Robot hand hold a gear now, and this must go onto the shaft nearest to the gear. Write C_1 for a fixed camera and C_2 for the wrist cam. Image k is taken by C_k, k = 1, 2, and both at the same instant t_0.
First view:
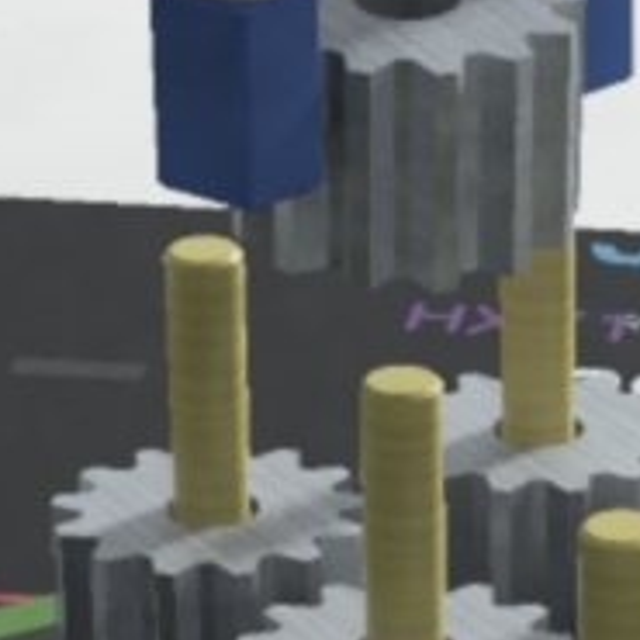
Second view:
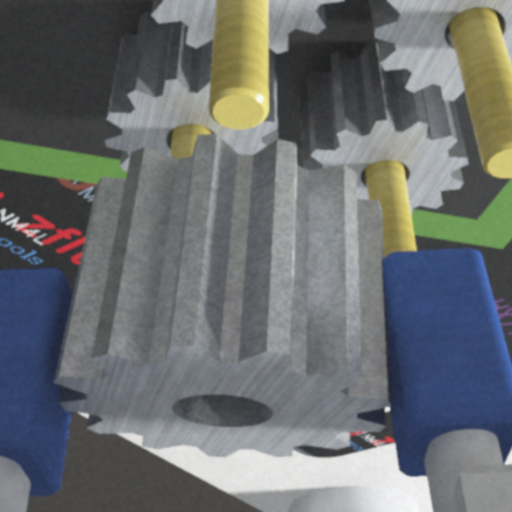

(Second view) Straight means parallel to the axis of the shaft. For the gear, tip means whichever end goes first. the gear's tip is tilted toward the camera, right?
yes
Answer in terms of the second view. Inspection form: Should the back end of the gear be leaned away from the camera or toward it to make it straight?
The back end should be leaned 4° toward the camera.
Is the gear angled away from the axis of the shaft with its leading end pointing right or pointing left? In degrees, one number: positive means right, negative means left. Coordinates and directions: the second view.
3
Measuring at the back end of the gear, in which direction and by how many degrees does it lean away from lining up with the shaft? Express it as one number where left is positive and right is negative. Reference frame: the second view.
+3°
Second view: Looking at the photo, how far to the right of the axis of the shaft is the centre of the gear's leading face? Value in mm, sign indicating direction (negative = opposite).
0
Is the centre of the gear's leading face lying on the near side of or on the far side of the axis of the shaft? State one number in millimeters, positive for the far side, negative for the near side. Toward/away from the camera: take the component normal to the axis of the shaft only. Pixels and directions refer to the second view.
0
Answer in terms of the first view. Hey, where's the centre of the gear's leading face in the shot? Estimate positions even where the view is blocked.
(404, 213)
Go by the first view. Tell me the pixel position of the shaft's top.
(401, 379)
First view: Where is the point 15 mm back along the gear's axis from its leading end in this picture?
(405, 66)
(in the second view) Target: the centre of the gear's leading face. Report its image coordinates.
(238, 221)
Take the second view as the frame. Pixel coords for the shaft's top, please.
(238, 112)
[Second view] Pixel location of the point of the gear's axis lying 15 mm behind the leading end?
(228, 345)
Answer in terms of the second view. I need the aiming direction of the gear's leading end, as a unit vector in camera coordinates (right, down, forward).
[0.04, -0.80, 0.60]
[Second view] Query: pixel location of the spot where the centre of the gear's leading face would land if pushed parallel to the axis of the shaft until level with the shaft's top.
(241, 114)
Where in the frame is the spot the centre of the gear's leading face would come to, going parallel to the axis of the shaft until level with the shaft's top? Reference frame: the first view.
(406, 379)
